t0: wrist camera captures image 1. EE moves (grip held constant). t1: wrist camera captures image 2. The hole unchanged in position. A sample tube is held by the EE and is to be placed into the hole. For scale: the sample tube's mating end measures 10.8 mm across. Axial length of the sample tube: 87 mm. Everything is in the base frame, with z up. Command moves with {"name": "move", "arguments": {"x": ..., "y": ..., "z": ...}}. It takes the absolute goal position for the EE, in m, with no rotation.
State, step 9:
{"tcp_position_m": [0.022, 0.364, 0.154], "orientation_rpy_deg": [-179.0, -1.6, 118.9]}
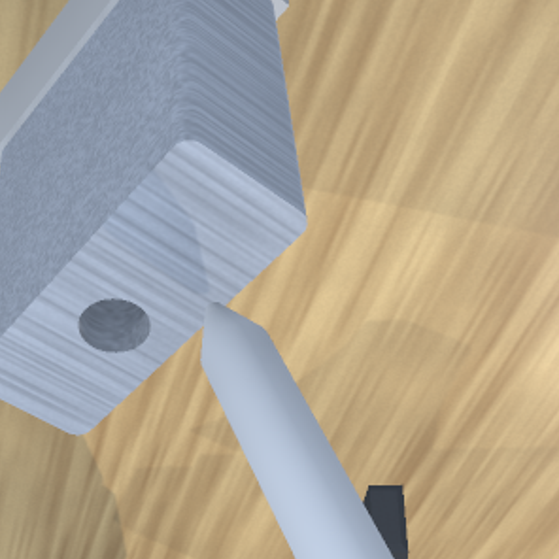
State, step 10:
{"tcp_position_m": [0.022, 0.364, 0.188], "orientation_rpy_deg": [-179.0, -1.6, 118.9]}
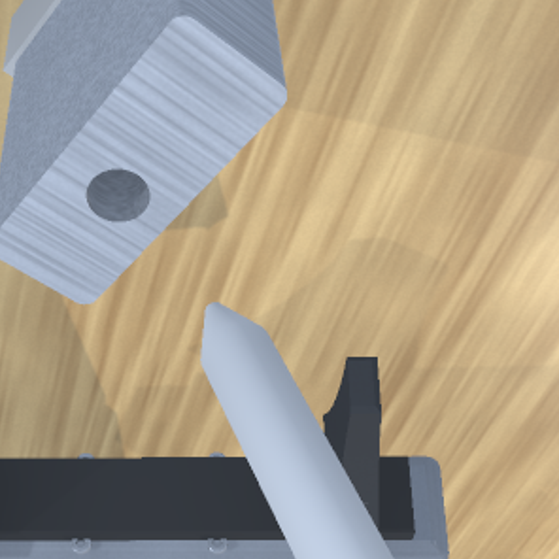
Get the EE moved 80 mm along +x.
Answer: {"name": "move", "arguments": {"x": 0.102, "y": 0.364, "z": 0.188}}
